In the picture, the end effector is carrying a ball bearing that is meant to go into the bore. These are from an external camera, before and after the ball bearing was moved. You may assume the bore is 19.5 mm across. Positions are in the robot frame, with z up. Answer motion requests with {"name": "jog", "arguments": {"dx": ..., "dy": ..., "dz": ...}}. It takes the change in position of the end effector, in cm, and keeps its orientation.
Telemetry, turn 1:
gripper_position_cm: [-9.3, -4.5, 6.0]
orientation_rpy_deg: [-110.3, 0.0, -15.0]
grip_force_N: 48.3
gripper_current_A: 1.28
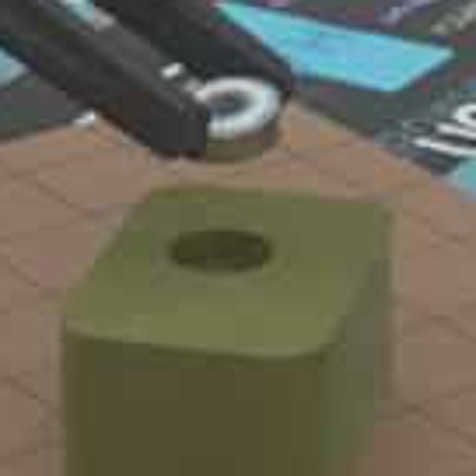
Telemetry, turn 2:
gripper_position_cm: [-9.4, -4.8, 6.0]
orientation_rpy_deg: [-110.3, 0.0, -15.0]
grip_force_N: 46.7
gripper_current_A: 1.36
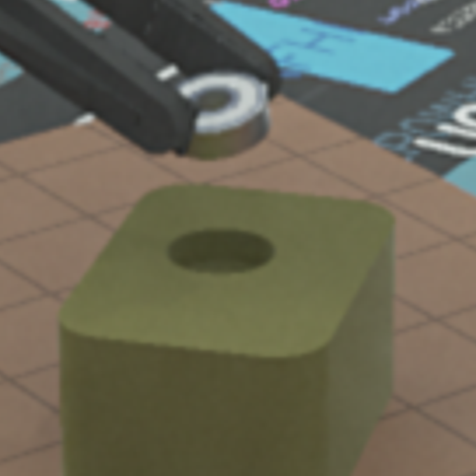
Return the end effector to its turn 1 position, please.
{"name": "jog", "arguments": {"dx": 0.1, "dy": 0.3, "dz": 0.0}}
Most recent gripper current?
1.36 A
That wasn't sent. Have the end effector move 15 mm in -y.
{"name": "jog", "arguments": {"dx": 0.0, "dy": -1.5, "dz": 0.0}}
